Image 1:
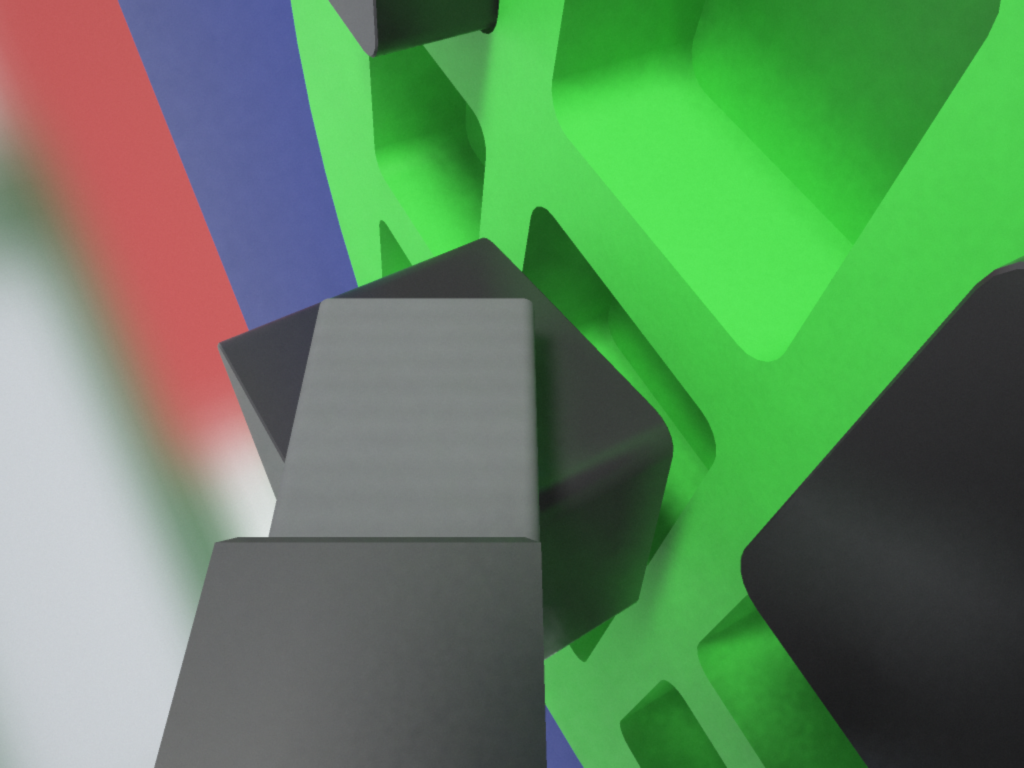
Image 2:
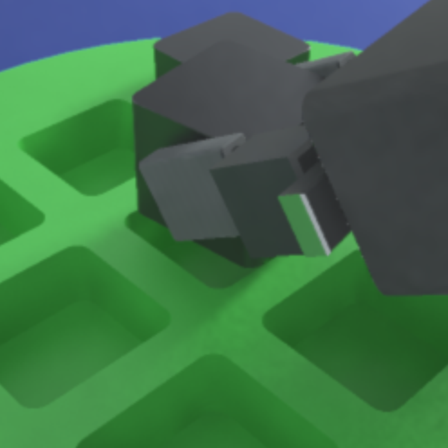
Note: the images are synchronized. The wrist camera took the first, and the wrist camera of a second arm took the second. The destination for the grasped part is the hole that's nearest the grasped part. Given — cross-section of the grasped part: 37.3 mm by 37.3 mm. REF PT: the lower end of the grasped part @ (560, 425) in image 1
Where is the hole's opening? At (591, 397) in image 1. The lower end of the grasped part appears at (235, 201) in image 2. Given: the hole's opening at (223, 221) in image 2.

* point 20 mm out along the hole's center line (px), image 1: (454, 458)
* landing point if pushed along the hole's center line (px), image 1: (605, 404)
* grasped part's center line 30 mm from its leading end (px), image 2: (239, 102)

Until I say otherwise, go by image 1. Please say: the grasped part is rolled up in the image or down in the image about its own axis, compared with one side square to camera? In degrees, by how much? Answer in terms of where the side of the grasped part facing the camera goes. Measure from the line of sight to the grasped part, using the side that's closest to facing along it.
up, 32°
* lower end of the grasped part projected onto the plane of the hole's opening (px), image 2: (235, 222)
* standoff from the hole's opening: 7 mm

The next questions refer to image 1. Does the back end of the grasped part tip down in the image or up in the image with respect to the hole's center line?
down

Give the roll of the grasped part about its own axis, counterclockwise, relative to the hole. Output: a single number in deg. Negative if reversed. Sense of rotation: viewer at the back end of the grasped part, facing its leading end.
10

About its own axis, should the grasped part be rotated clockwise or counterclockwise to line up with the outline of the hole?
clockwise
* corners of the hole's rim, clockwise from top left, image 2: (117, 220), (227, 161), (328, 222), (218, 294)

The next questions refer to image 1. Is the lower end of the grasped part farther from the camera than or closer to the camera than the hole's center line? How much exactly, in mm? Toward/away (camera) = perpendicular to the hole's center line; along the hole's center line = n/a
closer, 3 mm

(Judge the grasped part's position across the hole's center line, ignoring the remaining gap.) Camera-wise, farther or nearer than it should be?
Nearer
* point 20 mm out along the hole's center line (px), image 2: (222, 157)

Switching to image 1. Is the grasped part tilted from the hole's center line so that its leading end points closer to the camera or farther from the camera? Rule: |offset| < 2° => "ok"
ok
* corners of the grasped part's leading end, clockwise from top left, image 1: (478, 225), (680, 432), (636, 611), (486, 420)

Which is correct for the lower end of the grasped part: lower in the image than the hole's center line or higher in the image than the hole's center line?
lower

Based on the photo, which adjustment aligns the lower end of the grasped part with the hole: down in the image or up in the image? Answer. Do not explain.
up

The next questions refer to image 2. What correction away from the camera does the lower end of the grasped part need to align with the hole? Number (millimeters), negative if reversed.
1

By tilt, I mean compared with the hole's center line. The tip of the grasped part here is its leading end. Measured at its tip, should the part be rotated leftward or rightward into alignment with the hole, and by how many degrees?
Rightward, 2°

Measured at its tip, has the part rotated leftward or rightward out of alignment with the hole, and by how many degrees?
Leftward, 2°

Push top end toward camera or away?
away

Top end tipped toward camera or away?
toward
